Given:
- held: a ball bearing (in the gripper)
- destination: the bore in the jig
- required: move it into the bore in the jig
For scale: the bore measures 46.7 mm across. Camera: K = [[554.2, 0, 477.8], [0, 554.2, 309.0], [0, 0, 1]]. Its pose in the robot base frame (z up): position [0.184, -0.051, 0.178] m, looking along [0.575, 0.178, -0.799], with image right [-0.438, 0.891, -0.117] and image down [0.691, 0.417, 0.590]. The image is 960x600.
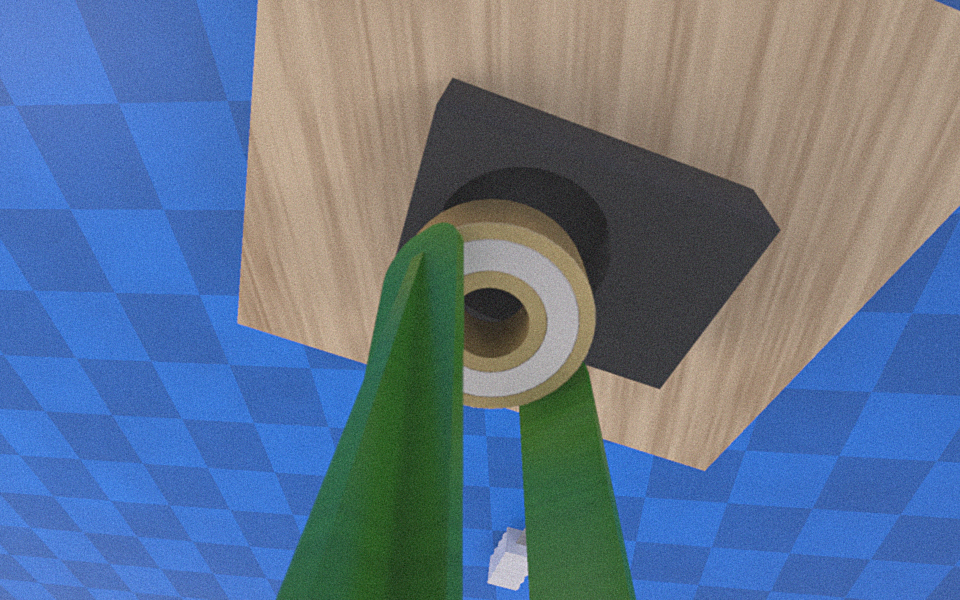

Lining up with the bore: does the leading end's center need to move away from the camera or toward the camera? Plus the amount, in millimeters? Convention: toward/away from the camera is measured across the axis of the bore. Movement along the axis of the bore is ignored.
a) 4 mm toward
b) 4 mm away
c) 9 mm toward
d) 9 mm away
a

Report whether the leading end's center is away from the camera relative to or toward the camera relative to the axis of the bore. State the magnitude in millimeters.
4 mm away

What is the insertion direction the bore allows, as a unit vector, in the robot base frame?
[0.00, 0.00, -1.00]

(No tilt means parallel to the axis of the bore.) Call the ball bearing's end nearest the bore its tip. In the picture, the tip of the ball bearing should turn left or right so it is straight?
right

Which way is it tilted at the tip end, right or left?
left

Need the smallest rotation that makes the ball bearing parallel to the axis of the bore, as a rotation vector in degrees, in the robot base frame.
[-1, 11, 0]

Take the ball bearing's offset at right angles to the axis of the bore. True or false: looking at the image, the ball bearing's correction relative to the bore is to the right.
True

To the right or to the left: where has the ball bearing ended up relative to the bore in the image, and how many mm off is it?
To the left, 6 mm

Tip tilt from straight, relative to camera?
10° away from the camera.
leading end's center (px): (492, 290)
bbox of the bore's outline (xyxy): [433, 166, 612, 323]
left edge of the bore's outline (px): (432, 240)
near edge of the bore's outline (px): (533, 167)
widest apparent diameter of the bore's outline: 179 px
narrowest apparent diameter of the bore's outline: 155 px
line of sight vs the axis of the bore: 31°
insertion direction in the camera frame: [0.12, -0.59, 0.80]
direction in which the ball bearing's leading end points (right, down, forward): [0.05, -0.44, 0.89]
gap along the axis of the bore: 13 mm
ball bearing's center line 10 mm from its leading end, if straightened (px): (487, 314)
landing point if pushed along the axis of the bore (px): (496, 263)
